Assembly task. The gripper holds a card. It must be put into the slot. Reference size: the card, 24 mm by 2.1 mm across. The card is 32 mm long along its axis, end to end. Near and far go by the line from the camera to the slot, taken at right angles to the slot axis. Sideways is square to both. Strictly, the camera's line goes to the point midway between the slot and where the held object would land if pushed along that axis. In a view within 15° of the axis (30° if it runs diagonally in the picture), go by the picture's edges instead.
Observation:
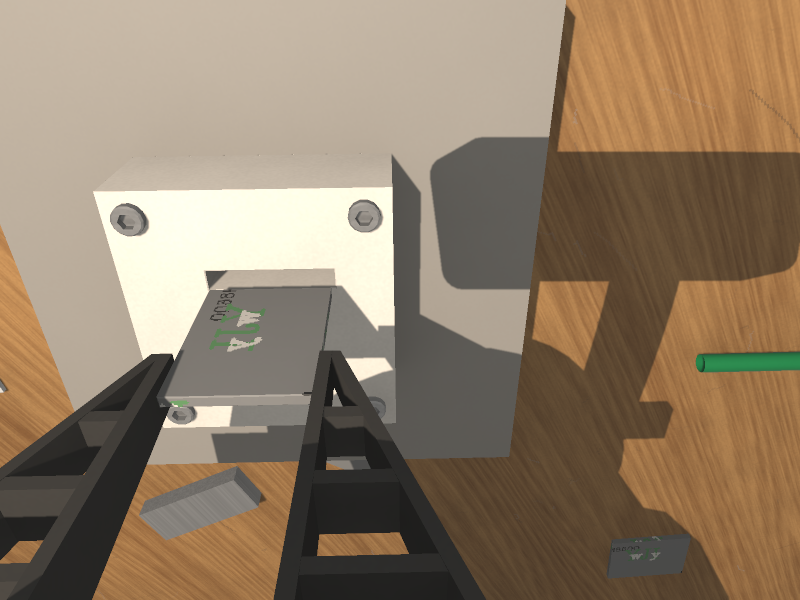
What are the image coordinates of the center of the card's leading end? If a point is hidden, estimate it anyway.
[271, 292]
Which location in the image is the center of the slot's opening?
[271, 279]
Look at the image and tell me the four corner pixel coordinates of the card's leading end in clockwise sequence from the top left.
[209, 289], [331, 287], [332, 296], [211, 298]
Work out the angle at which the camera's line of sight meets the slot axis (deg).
32
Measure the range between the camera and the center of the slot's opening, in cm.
12.4 cm
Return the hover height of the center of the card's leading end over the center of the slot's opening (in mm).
5.2
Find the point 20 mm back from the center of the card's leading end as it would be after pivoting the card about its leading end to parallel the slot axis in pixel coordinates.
[251, 353]
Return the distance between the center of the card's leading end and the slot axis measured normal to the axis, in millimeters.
0.9
